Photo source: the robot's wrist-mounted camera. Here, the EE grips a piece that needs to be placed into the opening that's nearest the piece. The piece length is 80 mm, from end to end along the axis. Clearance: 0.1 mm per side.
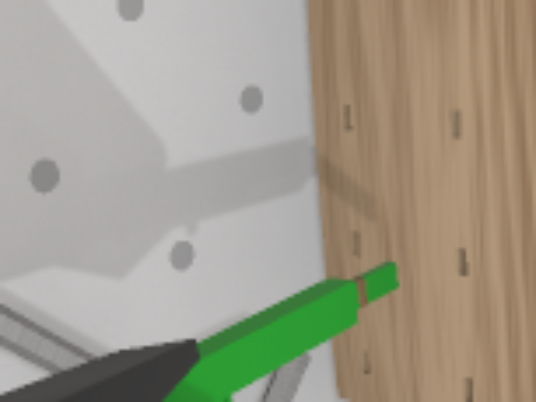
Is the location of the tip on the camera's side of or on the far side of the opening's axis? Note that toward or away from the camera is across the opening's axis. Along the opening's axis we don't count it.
Far side
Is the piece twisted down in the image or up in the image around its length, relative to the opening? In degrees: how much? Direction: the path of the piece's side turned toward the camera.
Hard to tell from this view: probably between 30° up and 11° down. I'd look again from closer, or from another side.
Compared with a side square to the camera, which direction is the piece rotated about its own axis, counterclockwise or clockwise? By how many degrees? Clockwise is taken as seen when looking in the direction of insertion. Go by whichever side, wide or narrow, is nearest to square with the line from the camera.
Unclear from this view: somewhere between 45° clockwise and 4° clockwise. I'd look again from closer, or from another side.
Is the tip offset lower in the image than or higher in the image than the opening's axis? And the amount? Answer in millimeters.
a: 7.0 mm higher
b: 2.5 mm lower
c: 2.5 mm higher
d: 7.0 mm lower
c
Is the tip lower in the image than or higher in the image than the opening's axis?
Higher
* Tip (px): (393, 273)
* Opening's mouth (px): (462, 262)
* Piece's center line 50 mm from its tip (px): (180, 386)
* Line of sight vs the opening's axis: 41°
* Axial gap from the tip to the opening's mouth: 10.8 mm
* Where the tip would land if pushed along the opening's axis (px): (432, 259)
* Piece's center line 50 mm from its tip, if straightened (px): (161, 363)
